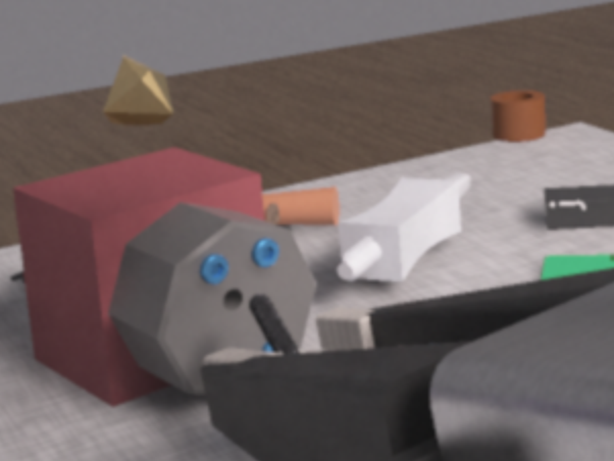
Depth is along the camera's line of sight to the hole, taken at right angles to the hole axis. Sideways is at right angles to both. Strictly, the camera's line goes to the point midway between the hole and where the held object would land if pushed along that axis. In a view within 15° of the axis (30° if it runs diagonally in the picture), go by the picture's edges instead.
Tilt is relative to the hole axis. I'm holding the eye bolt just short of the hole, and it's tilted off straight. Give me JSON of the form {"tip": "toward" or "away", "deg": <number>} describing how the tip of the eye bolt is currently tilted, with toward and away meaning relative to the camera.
{"tip": "away", "deg": 15}

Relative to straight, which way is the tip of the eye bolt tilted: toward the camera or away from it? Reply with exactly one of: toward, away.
away

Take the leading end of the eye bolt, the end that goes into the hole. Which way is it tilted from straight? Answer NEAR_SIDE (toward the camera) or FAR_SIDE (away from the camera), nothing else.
FAR_SIDE

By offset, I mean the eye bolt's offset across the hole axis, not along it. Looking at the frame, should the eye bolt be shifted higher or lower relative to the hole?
Lower

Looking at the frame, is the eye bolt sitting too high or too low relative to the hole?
Too high

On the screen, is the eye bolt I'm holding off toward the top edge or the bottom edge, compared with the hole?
top

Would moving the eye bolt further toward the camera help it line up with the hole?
No

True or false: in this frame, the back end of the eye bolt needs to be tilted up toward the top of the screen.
True
